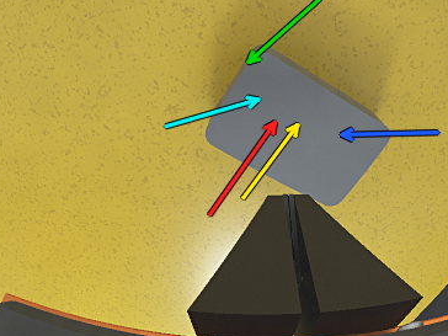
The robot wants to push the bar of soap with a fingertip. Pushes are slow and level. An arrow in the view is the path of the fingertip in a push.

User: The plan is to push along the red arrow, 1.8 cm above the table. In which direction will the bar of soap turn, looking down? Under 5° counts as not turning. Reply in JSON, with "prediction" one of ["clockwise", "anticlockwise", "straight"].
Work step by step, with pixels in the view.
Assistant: The push goes from [210, 214] to [274, 122].
In the view, it goes mostly up.
The center of mass is at [298, 128]. Projected to the push's height, it's at [299, 132].
The push's line passes left of the center of mass.
Pushing up, left of the center of mass, turns it clockwise.
Answer: {"prediction": "clockwise"}
